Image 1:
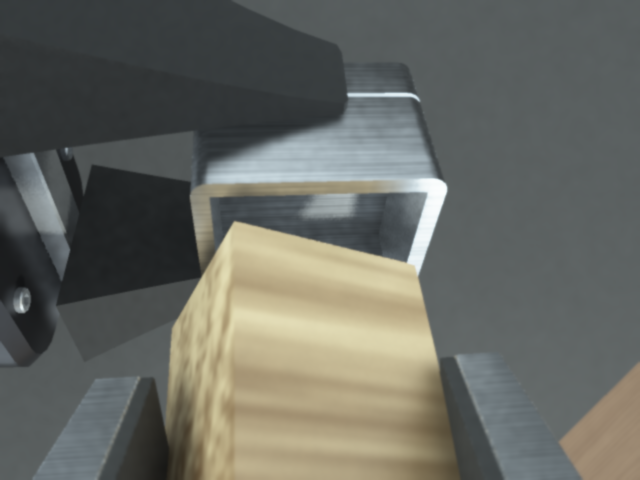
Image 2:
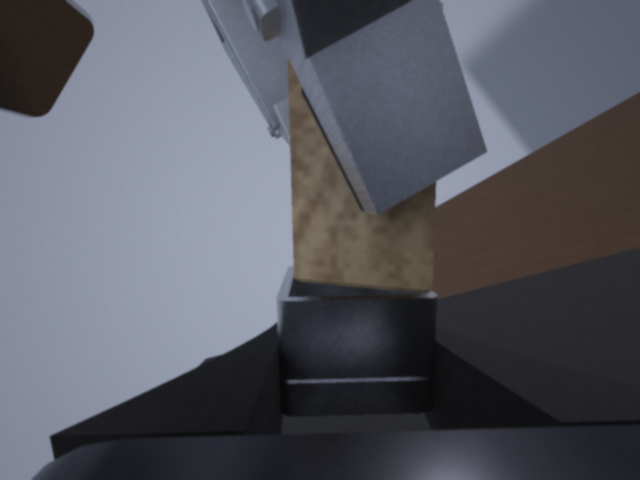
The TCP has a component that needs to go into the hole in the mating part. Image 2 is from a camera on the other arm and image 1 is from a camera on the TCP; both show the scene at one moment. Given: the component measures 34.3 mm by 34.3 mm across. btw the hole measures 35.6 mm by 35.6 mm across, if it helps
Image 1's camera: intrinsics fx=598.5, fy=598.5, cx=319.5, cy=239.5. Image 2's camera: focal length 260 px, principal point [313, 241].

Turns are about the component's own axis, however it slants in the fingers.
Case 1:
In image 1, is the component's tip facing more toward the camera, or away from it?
away
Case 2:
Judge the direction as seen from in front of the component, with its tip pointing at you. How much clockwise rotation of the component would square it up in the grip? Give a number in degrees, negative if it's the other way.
29
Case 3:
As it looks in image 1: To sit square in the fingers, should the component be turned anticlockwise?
yes
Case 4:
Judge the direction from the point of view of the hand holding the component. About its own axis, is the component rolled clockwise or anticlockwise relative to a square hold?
clockwise
